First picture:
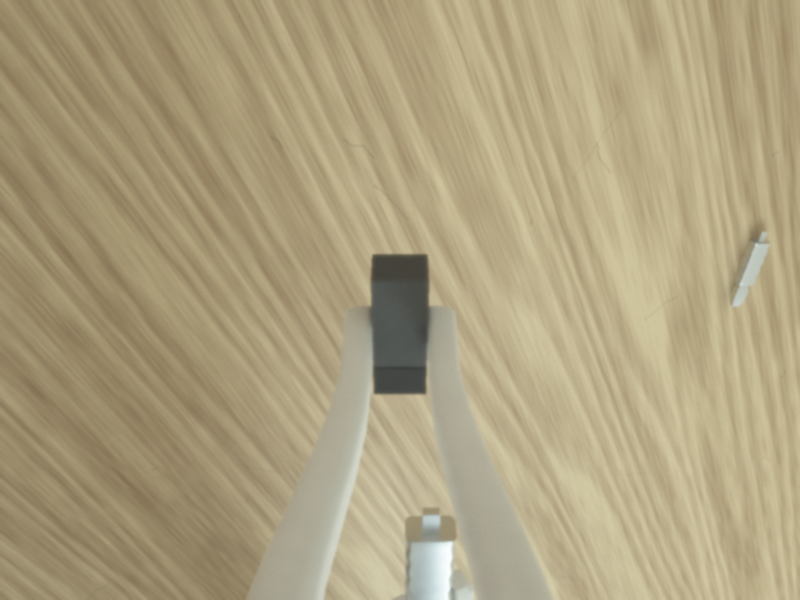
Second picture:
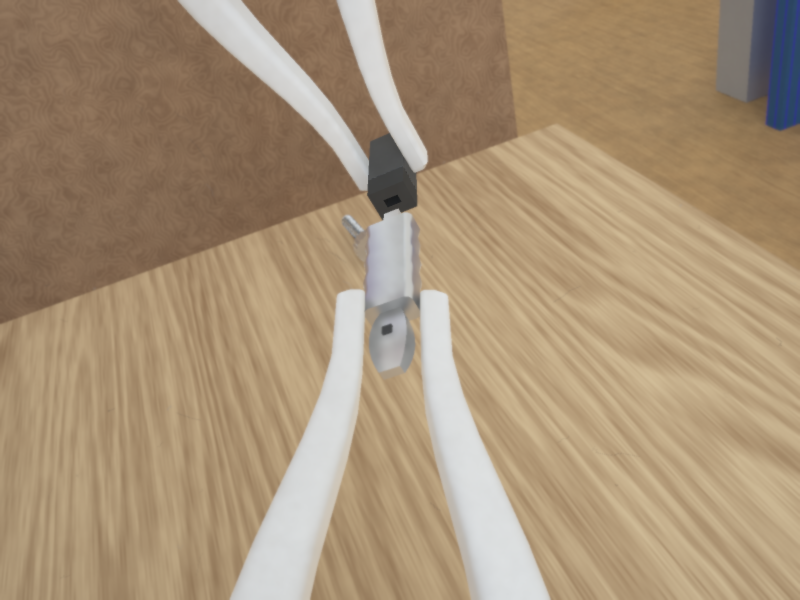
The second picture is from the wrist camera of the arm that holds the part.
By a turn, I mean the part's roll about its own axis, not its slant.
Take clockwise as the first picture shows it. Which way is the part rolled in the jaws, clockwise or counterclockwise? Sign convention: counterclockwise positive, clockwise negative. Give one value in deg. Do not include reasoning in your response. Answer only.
-26

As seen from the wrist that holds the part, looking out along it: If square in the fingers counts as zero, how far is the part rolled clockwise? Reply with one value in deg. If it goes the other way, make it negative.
-26

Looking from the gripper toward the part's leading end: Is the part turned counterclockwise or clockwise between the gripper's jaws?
counterclockwise

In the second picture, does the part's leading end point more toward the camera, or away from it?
away
